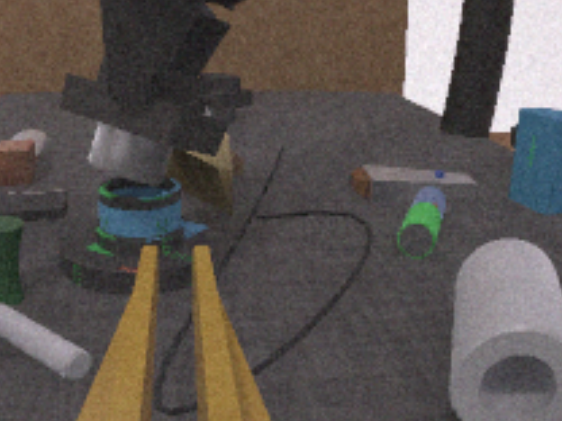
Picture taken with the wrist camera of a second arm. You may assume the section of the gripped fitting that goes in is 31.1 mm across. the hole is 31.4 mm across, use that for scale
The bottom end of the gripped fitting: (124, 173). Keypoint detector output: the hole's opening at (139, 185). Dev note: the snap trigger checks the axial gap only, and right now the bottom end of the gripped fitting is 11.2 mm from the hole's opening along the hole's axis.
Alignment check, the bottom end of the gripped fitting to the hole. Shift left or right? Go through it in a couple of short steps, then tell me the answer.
Lower end at (124, 173), hole at (139, 185)
Gap along the axis ≈ 11.2 mm
Pushed straight in, it lands at (125, 199)
Its miss has a component of 14.5 px left
Scale that way ≈ 2.38 px/mm
Offset = 14.5 / 2.38 = 6.1 mm
Answer: Right

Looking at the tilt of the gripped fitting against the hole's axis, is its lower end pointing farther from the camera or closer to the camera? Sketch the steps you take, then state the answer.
If it were straight, the gripped fitting would be seen about 74° from end-on
It's seen about 83° from end-on
Its upper end leans 83 - 74 = 9° farther from the camera, so its lower end points closer to the camera
Answer: Closer

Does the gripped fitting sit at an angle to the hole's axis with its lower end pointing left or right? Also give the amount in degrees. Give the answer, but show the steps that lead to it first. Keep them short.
Lower end at (124, 173)
20 mm back along its center line: (139, 125)
If it were straight, that would be at (122, 124)
The difference has a component of 16.3 px right
At about 2.53 px/mm, that's 16.3 / 2.53 = 6.4 mm
Its upper end leans asin(6.4 / 20) = 19° that way, so its lower end points left
Answer: 19° left

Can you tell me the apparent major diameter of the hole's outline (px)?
72

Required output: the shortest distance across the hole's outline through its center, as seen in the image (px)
21

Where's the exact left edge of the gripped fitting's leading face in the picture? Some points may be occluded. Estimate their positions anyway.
(89, 162)

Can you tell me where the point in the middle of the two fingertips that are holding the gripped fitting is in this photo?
(146, 104)

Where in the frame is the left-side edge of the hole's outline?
(103, 186)

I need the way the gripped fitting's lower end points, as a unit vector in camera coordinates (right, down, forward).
[-0.30, 0.94, 0.16]
